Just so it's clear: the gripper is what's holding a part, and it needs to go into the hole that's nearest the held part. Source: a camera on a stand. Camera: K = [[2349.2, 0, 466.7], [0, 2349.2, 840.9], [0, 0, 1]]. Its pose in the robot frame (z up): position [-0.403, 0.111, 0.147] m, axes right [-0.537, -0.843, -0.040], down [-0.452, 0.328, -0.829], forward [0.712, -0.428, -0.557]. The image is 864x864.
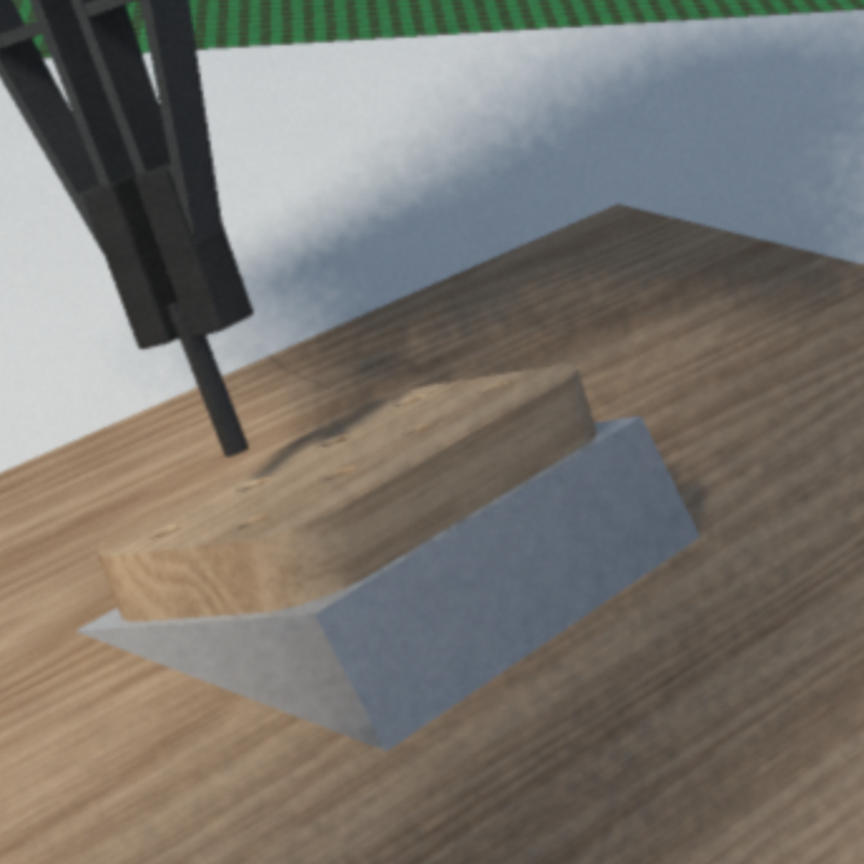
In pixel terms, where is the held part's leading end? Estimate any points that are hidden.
(237, 452)

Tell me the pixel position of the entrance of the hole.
(253, 484)

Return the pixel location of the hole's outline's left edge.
(237, 489)

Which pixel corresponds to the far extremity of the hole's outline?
(252, 481)

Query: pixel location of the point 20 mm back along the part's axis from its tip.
(193, 340)

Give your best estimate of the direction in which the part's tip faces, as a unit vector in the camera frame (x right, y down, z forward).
[0.33, 0.89, 0.31]

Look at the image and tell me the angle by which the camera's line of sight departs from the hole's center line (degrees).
80°

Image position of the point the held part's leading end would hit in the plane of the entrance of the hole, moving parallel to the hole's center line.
(248, 484)

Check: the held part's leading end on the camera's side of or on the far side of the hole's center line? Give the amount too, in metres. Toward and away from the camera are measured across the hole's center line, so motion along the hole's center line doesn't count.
Hard to tell from this view: probably between 0.0030 m to the camera's side and 0.0070 m to the far side. A closer look or another angle would help.

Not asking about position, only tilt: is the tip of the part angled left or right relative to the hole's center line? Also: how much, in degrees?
right, 2°

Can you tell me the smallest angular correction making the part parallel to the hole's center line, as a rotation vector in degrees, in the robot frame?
[1, -3, 0]

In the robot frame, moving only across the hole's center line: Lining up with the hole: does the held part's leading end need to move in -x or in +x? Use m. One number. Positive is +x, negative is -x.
-0.0014

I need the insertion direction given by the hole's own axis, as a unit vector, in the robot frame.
[-0.32, -0.11, -0.94]

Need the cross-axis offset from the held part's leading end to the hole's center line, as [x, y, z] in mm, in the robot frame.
[-1.4, -0.1, 0.5]
